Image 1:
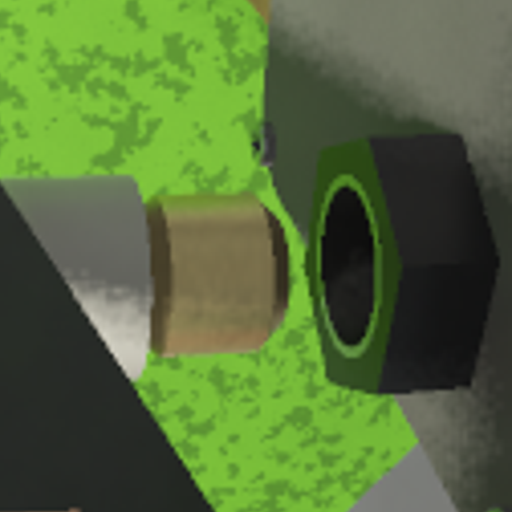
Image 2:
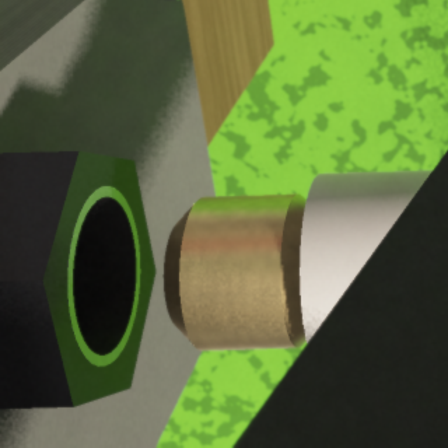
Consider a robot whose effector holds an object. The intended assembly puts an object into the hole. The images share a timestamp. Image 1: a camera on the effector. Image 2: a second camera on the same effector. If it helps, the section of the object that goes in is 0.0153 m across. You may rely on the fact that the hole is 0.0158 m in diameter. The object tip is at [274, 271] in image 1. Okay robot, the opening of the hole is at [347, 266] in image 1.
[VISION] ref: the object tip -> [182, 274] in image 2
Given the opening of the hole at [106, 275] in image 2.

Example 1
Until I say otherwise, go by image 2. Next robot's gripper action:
It's lined up and straight, so push it straight in.
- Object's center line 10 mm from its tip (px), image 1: [173, 275]
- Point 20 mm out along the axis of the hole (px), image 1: [148, 276]
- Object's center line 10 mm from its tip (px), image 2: [282, 270]
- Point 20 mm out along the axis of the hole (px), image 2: [306, 270]
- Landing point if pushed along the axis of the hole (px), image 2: [105, 276]
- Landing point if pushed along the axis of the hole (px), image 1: [348, 267]
